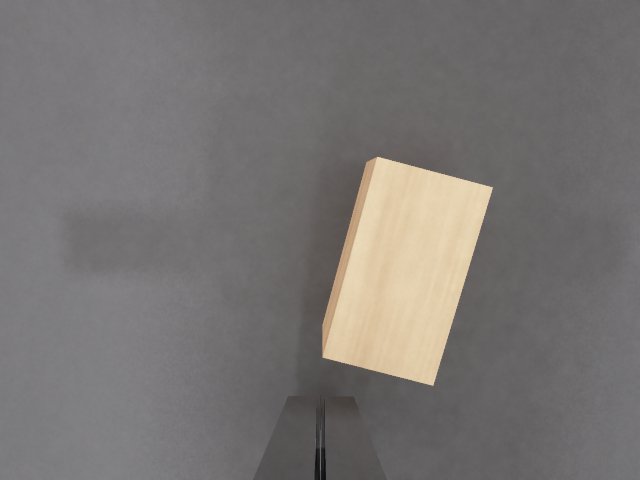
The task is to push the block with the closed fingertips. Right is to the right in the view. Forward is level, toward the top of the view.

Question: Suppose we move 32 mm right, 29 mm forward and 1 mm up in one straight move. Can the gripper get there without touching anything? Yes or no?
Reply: No

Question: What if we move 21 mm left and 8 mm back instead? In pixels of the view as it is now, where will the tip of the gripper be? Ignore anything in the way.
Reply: (237, 458)
